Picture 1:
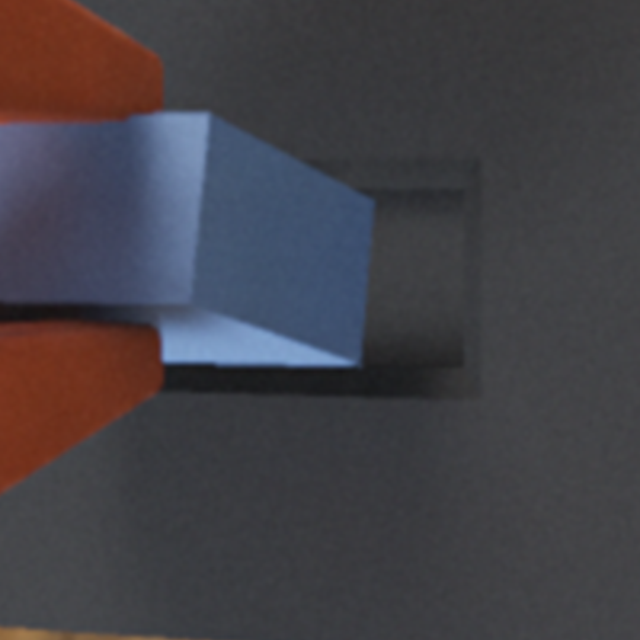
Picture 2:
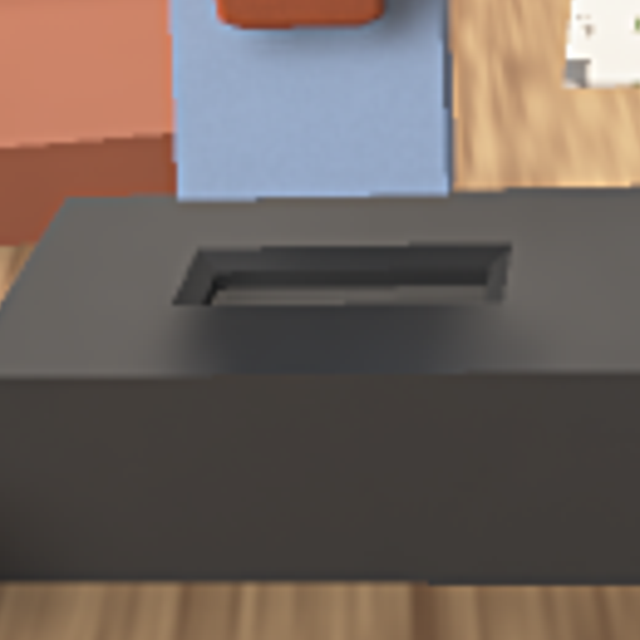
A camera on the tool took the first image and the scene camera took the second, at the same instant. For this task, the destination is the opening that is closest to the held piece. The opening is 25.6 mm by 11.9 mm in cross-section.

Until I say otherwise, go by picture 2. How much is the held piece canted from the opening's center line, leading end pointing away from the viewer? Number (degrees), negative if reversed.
-12
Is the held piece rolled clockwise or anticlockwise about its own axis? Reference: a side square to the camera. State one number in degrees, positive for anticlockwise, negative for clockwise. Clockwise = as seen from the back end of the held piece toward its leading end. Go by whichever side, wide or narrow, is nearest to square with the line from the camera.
-7
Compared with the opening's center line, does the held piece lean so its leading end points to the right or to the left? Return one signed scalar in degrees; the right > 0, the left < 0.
-1
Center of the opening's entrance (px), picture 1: x=278, y=277
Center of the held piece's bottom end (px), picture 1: x=196, y=281
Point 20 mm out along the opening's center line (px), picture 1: x=127, y=285
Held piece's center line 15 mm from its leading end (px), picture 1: x=74, y=234
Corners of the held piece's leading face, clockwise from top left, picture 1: x=43, y=202, x=374, y=201, x=360, y=365, x=25, y=358
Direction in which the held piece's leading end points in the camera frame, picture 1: [0.33, 0.20, 0.92]
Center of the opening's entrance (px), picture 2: x=344, y=274
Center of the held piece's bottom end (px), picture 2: x=318, y=190
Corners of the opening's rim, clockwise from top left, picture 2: x=215, y=255, x=489, y=250, x=481, y=294, x=196, y=298
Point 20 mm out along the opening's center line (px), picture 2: x=331, y=62
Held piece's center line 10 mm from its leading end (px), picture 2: x=314, y=80
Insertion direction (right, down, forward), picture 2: [0.07, 0.97, 0.22]
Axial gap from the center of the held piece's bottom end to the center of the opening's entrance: 8 mm
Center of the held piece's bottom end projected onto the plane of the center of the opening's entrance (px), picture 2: x=323, y=274
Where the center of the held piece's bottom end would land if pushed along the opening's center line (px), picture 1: x=253, y=278
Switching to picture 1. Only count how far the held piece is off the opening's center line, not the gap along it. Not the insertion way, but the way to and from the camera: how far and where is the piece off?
2 mm too far from the camera
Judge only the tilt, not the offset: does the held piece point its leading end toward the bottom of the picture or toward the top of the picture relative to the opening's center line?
Down
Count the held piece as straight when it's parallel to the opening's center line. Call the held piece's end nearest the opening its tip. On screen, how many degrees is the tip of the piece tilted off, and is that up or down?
12°, down
